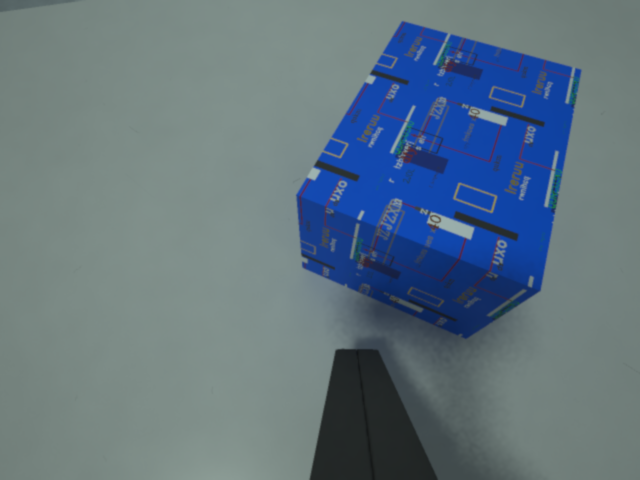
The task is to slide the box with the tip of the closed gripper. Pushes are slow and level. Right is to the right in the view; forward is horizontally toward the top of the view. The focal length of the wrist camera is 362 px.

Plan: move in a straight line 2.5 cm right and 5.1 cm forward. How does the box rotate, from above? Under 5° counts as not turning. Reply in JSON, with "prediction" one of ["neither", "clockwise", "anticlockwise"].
{"prediction": "neither"}
